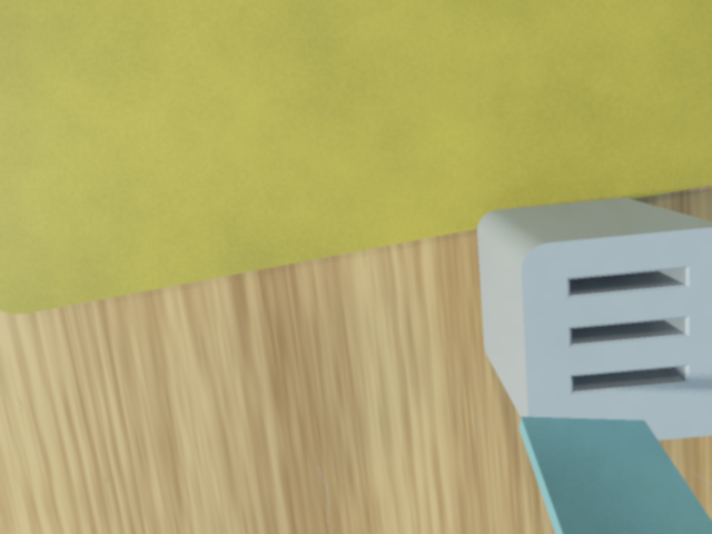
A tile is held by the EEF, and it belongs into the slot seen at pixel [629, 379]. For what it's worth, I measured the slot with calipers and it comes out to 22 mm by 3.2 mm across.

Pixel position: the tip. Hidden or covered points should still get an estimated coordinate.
(581, 424)

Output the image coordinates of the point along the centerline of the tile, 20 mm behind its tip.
(618, 498)

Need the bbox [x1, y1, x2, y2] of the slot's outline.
[573, 366, 686, 392]

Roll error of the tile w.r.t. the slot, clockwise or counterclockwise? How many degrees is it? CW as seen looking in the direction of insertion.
clockwise, 6.6 deg

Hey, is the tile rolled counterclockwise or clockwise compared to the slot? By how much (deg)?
clockwise, 6.6 deg

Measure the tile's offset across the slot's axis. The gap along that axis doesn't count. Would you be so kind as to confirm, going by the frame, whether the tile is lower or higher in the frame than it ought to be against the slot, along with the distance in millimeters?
Lower, 2 mm

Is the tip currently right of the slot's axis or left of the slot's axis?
left

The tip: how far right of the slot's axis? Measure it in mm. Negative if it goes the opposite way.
-14

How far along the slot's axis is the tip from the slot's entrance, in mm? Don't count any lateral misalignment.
15 mm

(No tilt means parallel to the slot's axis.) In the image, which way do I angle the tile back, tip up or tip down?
Tip down

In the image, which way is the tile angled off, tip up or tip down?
Tip up

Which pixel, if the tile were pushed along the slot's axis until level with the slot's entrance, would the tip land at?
(557, 391)

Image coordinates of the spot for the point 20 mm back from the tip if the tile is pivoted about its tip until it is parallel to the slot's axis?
(624, 482)

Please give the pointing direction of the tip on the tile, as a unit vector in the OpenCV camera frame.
[0.03, -0.33, 0.94]

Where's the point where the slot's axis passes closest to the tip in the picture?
(663, 411)
